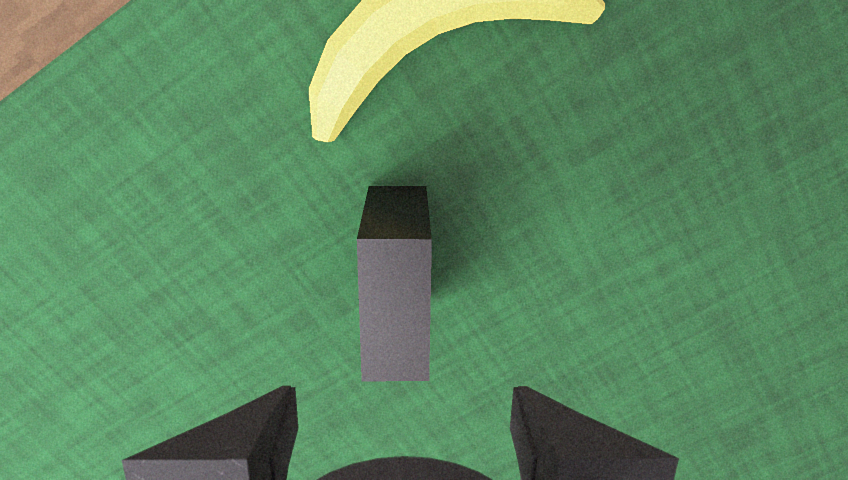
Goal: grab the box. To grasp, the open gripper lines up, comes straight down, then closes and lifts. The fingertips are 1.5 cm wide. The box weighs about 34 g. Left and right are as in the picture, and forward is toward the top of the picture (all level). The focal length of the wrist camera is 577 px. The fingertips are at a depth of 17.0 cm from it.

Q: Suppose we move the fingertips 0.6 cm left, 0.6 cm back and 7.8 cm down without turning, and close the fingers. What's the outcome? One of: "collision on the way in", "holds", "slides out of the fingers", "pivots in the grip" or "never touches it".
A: holds

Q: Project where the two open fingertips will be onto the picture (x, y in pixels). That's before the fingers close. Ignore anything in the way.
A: (316, 302) and (465, 302)
